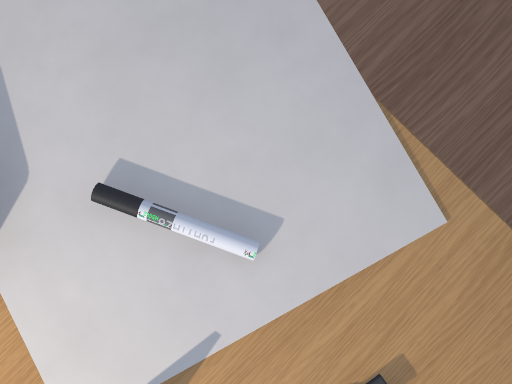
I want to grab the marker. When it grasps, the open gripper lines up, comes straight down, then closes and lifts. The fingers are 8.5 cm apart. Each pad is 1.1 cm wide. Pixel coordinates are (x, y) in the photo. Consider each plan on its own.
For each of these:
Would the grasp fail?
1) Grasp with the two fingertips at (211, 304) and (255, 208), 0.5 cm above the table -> No.
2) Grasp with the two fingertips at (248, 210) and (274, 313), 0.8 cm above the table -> Yes.
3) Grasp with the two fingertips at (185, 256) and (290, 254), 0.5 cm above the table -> Yes.
